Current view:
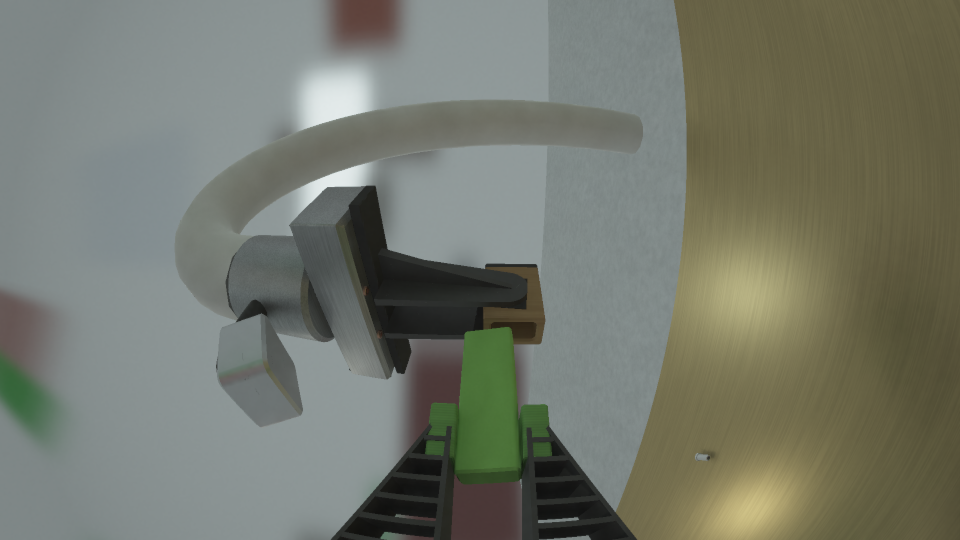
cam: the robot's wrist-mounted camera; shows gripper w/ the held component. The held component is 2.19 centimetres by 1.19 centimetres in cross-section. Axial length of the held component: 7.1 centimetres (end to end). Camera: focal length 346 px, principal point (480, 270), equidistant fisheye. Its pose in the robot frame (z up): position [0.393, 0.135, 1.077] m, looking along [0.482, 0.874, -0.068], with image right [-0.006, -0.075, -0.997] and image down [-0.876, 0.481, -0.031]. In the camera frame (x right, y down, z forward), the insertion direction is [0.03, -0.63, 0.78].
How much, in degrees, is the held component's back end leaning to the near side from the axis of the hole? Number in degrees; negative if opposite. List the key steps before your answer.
Tip at (489, 337)
50 mm back along its center line: (488, 427)
If it were straight, that would be at (487, 434)
The difference has a component of 6.1 px to the near side
At about 1.06 px/mm, that's 6.1 / 1.06 = 5.8 mm
Its back end leans asin(5.8 / 50) = 7° that way, so its tip points to the far side
Answer: +7
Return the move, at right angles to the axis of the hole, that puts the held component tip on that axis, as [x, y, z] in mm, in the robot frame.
[-2.5, 3.9, -12.5]
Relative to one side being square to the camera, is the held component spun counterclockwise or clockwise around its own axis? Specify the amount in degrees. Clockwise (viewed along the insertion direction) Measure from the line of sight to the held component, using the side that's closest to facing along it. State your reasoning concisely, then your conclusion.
Across its tip, its midline runs from (468, 339) to (510, 334)
Square to the camera, that would run from (468, 337) to (510, 337)
So it's rolled about 9° counterclockwise
Answer: Counterclockwise, 9°
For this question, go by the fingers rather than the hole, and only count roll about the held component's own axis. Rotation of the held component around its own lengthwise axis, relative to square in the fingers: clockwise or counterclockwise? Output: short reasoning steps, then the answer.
Across its tip, its midline runs from (468, 339) to (510, 334)
Square in the fingers, that would run from (468, 336) to (510, 337)
So it's rolled about 9° counterclockwise
Answer: Counterclockwise
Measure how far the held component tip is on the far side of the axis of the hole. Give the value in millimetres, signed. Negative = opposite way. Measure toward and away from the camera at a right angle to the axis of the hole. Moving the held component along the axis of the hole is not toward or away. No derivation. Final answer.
-6.1
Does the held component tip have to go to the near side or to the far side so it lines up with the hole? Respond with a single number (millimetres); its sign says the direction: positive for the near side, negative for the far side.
-6.1
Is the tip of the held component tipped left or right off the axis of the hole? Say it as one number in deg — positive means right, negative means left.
-1
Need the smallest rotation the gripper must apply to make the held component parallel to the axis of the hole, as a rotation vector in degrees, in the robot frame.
[0, 0, -7]
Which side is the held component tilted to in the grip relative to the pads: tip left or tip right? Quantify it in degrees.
Left, 1°
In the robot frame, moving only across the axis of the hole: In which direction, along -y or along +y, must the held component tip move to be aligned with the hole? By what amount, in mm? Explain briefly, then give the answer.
Move right ≈ 11.8 mm, along [-0.01, -0.14, -0.99]
Move to the far side ≈ 6.1 mm, along [-0.38, 0.92, -0.12]
y: 11.8 × -0.14 + 6.1 × 0.92 = 4.0 mm
Answer: +y, 4.0 mm
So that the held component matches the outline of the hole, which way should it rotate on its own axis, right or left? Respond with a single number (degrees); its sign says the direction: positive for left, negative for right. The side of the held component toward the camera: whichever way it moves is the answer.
-9
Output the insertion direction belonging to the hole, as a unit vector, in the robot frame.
[0.92, 0.37, -0.07]
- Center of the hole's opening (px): (513, 331)
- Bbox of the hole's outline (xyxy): [490, 323, 537, 340]
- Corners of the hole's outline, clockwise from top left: (490, 323), (537, 323), (534, 340), (490, 339)
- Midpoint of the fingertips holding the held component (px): (489, 416)
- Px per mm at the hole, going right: 2.0
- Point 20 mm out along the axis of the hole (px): (515, 364)
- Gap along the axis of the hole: 8.2 mm
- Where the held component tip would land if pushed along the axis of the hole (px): (489, 324)
